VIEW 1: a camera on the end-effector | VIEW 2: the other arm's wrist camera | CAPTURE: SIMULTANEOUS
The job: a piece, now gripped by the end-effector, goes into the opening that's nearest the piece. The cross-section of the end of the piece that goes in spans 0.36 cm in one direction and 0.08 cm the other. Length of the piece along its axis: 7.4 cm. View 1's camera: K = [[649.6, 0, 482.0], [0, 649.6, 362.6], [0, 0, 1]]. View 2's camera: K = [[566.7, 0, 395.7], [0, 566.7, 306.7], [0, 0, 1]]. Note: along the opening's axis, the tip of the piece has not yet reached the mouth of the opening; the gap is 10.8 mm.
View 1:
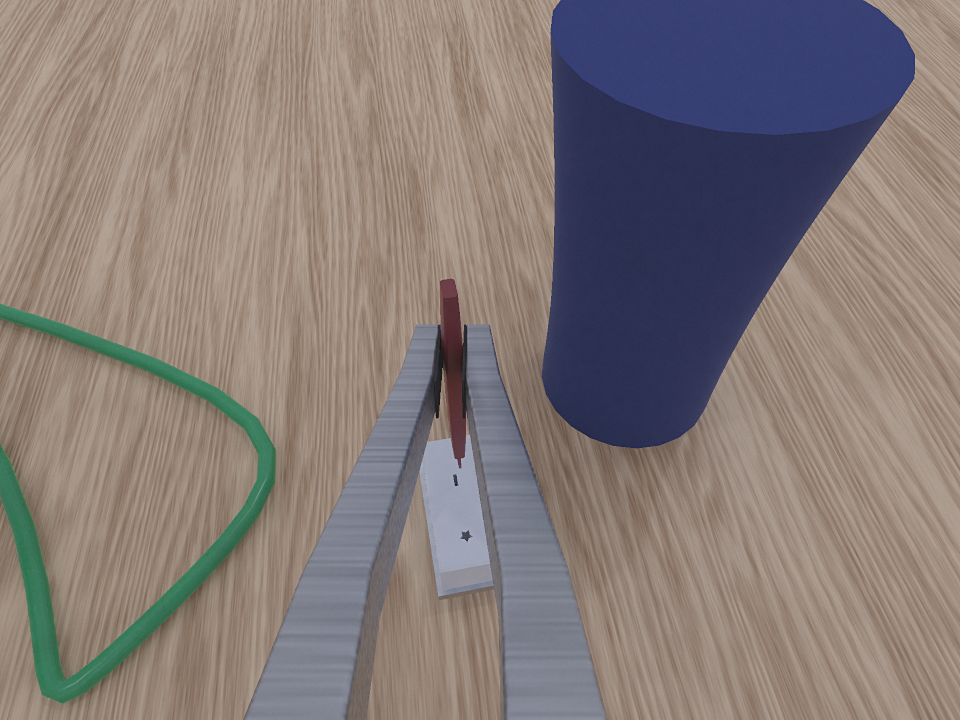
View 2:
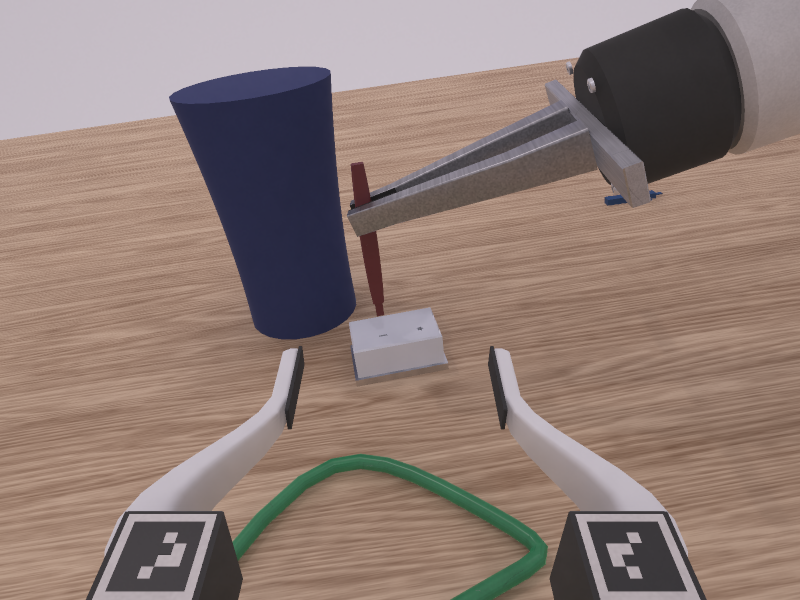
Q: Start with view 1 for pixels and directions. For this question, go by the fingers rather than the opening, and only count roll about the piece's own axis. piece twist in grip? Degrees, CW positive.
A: -11°

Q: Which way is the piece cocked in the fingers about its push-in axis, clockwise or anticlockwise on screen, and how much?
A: anticlockwise, 11°

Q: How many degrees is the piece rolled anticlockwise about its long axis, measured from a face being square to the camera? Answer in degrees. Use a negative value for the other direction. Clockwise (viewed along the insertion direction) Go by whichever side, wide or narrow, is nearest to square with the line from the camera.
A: 7

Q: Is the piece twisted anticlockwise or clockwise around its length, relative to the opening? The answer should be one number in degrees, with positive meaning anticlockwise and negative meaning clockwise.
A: 0
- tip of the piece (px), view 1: [459, 463]
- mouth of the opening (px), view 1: [455, 480]
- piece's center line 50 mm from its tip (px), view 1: [453, 360]
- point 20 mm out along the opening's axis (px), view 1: [453, 447]
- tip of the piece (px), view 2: [380, 315]
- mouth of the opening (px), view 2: [383, 335]
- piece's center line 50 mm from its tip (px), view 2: [365, 218]
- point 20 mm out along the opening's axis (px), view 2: [377, 300]
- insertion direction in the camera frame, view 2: [0.11, 0.84, 0.53]
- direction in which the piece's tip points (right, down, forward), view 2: [0.11, 0.84, 0.53]
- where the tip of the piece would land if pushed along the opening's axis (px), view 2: [383, 333]
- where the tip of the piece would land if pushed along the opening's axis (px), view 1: [460, 480]
